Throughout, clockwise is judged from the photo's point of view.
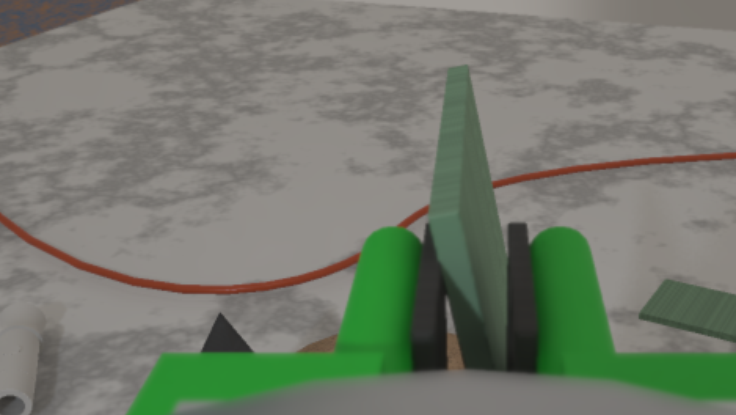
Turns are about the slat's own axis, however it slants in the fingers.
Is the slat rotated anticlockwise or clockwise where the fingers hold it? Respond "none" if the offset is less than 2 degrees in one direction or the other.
Anticlockwise
